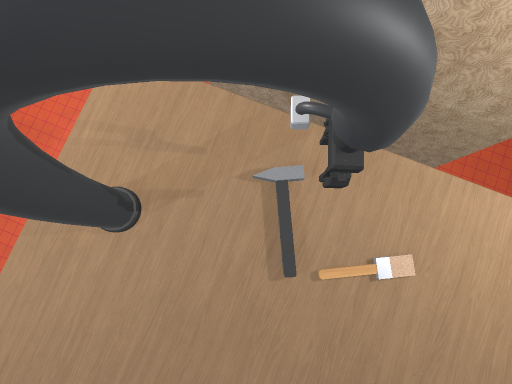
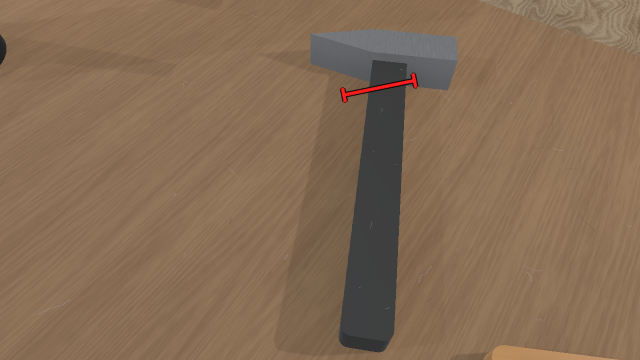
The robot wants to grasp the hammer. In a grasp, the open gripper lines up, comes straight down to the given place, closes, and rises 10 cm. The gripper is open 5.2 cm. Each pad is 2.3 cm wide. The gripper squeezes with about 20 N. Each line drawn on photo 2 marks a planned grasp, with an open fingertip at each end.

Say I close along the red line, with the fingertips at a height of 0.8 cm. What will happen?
A finger hits the hammer on the way in.
